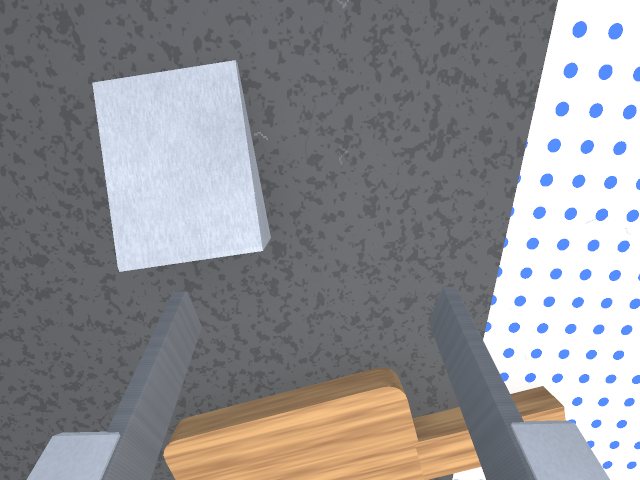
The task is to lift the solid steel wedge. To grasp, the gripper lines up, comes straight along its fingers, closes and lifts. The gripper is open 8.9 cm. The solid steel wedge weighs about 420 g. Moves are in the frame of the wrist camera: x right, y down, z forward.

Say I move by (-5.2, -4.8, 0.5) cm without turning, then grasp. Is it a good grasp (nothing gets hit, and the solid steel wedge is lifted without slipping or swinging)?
Yes.
